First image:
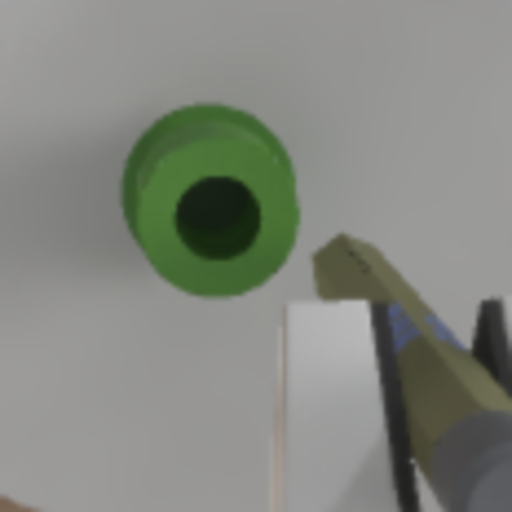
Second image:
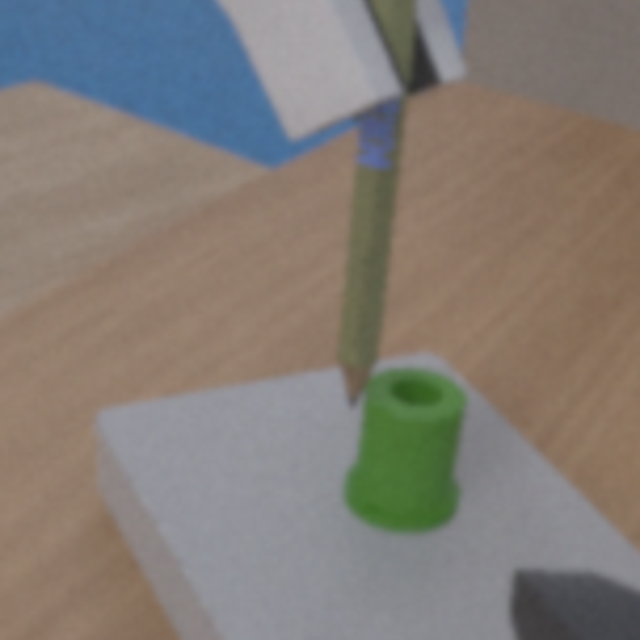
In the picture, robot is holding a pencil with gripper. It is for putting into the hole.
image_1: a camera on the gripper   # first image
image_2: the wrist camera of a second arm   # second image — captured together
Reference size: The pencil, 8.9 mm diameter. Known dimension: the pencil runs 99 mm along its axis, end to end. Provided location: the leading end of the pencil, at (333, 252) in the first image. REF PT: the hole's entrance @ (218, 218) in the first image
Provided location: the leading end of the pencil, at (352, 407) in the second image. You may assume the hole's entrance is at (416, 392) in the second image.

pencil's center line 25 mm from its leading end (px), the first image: (361, 291)
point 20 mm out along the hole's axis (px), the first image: (227, 245)
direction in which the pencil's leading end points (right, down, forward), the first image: [0.02, -0.07, 1.00]
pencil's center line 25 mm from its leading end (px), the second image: (364, 293)
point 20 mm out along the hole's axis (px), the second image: (428, 304)
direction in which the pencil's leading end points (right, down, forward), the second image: [-0.04, 0.81, 0.59]
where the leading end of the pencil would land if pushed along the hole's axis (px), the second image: (352, 408)
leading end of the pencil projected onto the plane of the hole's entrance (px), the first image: (333, 252)

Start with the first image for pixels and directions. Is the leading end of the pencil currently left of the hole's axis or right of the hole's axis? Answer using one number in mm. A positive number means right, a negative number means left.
+15

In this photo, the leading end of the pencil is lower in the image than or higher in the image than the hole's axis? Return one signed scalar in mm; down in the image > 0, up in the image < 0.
+4
